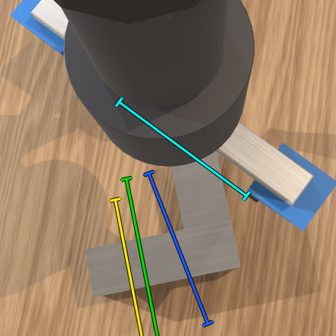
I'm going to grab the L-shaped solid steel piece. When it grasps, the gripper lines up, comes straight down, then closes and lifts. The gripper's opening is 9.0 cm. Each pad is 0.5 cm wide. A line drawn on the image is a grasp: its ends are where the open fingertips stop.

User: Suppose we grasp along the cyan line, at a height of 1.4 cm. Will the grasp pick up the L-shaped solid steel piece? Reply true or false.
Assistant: false
